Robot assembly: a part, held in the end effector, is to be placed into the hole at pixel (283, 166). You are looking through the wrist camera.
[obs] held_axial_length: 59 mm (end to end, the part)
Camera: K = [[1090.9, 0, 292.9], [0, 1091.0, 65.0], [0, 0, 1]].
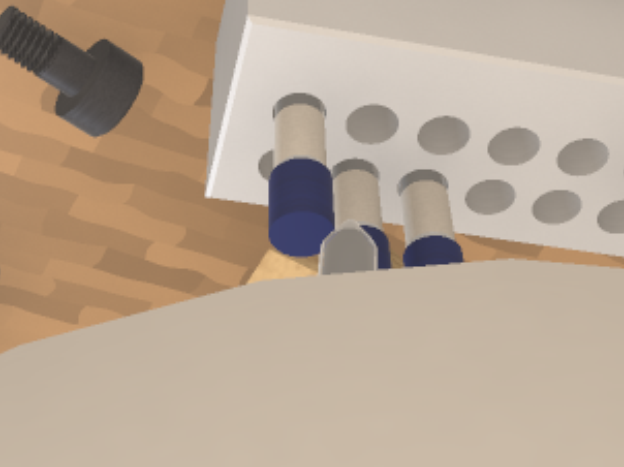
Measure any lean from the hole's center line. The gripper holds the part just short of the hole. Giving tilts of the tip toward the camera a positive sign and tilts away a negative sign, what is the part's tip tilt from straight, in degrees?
-15°
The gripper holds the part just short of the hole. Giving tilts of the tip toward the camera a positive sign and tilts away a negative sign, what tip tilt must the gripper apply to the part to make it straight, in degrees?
+15°
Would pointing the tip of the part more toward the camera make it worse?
No
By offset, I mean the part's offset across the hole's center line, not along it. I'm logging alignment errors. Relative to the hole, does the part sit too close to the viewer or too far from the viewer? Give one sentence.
It sits too close to the viewer.
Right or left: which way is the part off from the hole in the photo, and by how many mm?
Right, 12.7 mm
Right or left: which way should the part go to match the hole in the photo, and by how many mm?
Left, 12.7 mm
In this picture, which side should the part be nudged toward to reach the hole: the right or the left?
It should be nudged toward the left.
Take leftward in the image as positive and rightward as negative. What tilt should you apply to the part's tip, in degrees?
5°
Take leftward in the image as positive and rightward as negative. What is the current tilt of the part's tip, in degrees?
-5°
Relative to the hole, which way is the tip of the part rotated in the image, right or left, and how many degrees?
Right, 5 degrees
